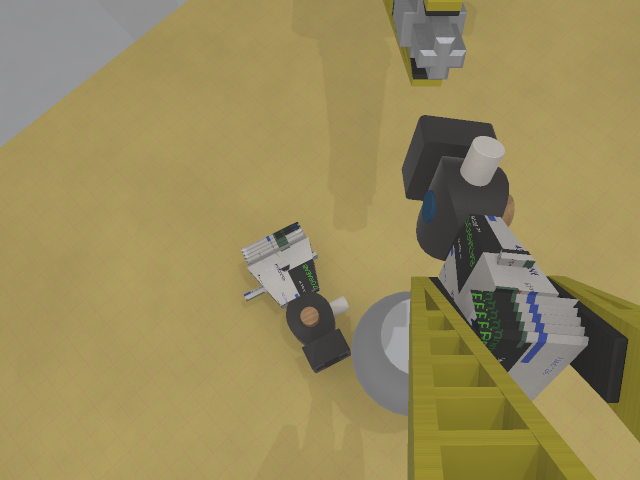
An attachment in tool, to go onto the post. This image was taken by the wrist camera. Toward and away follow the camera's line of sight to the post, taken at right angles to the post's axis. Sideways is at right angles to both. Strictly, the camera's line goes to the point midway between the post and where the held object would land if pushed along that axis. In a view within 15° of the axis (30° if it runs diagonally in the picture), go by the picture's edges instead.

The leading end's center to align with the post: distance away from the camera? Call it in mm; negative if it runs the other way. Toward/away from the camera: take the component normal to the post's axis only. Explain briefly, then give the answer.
Leading end at (445, 148), post at (442, 61)
Gap along the axis ≈ 54.1 mm
Pushed straight on, it lands at (421, 57)
Its miss has a component of 11.0 px towards the camera
Scale that way ≈ 2.36 px/mm
Offset = 11.0 / 2.36 = 4.7 mm
=> 4.7
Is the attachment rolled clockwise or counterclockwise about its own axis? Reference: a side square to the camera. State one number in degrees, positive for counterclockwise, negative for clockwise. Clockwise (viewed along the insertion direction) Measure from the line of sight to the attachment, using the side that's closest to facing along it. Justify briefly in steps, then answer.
Across its leading end, its midline runs from (409, 144) to (480, 152)
Square to the camera, that would run from (409, 157) to (482, 138)
So it's rolled about 28° clockwise
=> -28
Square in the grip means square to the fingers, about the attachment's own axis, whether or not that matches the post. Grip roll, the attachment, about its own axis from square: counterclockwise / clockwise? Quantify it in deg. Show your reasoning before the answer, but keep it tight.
Across its leading end, its midline runs from (409, 144) to (480, 152)
Square in the fingers, that would run from (408, 148) to (481, 148)
So it's rolled about 8° clockwise
=> 8 deg clockwise
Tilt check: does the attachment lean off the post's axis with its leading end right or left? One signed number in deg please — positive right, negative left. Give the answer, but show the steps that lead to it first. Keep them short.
Leading end at (445, 148)
50 mm back along its center line: (476, 279)
If it were straight, that would be at (478, 276)
The difference has a component of 3.5 px left
At about 4.21 px/mm, that's 3.5 / 4.21 = 0.8 mm
Its tail end leans asin(0.8 / 50) = 1° that way, so its leading end points right
=> 1
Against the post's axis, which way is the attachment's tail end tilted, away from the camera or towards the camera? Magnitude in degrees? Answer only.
1 deg away
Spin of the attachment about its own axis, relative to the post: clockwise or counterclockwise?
clockwise
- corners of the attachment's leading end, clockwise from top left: (420, 113), (494, 123), (467, 179), (400, 171)
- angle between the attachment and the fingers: 34 deg
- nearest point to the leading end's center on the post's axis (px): (470, 152)
